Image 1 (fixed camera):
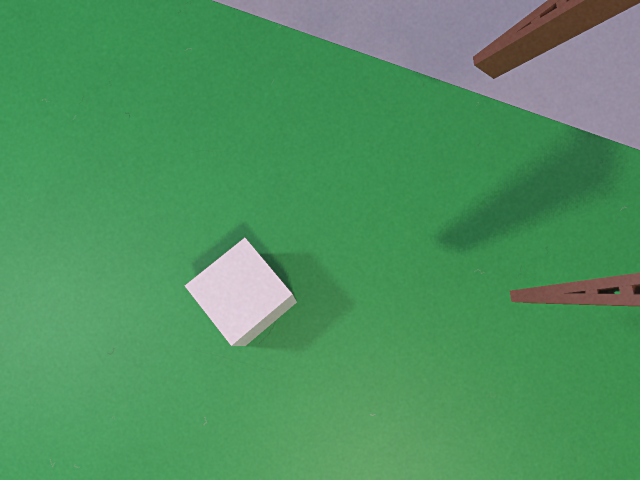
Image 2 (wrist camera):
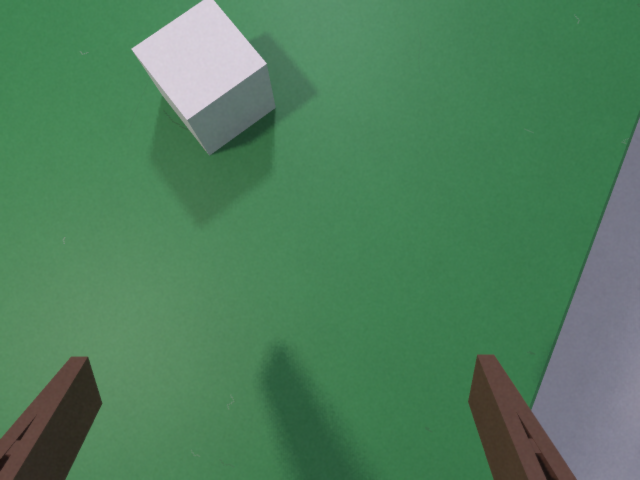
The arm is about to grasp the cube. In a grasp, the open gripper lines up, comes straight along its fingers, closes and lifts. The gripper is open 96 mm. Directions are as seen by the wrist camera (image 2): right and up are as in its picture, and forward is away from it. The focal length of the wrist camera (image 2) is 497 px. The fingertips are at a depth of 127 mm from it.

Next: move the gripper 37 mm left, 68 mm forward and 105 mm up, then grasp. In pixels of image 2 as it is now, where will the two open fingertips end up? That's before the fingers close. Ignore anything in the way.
[80, 63] and [325, 61]

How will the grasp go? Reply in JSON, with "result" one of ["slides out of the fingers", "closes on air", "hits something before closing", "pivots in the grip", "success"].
{"result": "success"}

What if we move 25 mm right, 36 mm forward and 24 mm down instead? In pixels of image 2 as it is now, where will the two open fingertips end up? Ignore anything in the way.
[221, 423] and [514, 422]

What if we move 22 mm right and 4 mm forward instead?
[185, 376] and [552, 375]

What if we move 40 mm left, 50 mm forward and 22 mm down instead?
[47, 402] and [317, 401]

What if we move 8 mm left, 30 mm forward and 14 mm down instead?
[111, 396] and [416, 395]

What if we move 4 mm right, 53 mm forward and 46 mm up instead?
[172, 210] and [438, 209]

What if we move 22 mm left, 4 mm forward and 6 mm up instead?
[19, 352] and [384, 350]
